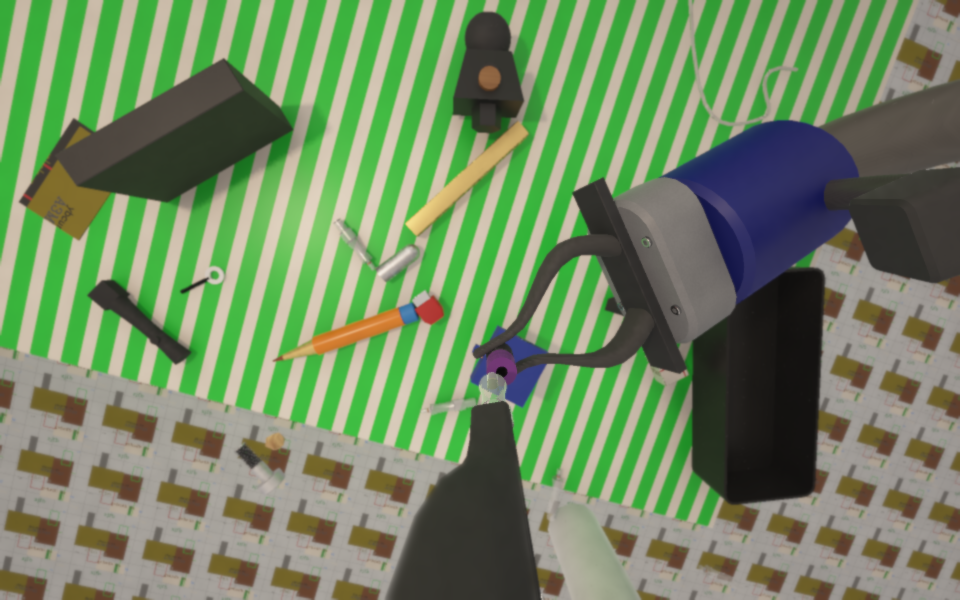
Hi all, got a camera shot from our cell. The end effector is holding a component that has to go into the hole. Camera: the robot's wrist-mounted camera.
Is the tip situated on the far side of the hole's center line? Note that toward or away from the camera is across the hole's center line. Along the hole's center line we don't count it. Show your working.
Tip at (492, 376), hole at (501, 372)
Gap along the axis ≈ 1.5 mm
Pushed straight in, it lands at (492, 375)
Its miss has a component of 2.5 px to the far side
Scale that way ≈ 2.34 px/mm
Offset = 2.5 / 2.34 = 1.1 mm
=> Yes

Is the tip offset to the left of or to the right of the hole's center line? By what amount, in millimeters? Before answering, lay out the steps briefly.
Tip at (492, 376), hole at (501, 372)
Gap along the axis ≈ 1.5 mm
Pushed straight in, it lands at (492, 375)
Its miss has a component of 10.1 px left
Scale that way ≈ 2.46 px/mm
Offset = 10.1 / 2.46 = 4.1 mm
=> 4.1 mm left

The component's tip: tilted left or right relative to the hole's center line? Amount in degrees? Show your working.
Tip at (492, 376)
20 mm back along its center line: (493, 397)
If it were straight, that would be at (493, 397)
The difference has a component of 0.0 px left
At about 2.84 px/mm, that's 0.0 / 2.84 = 0.0 mm
Its tail end leans asin(0.0 / 20) = 0° that way
=> 0 deg

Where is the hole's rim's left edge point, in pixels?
(495, 372)

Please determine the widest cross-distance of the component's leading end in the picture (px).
11

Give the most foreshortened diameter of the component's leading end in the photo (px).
10

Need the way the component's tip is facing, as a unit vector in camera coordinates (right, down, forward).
[0.01, -0.18, 0.98]

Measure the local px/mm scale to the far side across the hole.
2.3
